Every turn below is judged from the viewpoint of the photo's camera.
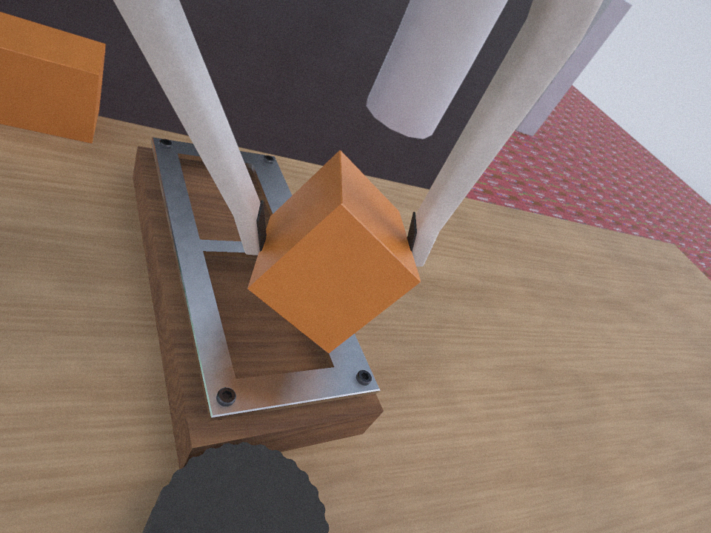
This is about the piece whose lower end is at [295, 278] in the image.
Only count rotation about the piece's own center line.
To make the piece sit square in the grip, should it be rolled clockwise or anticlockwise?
clockwise

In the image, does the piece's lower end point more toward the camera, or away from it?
away
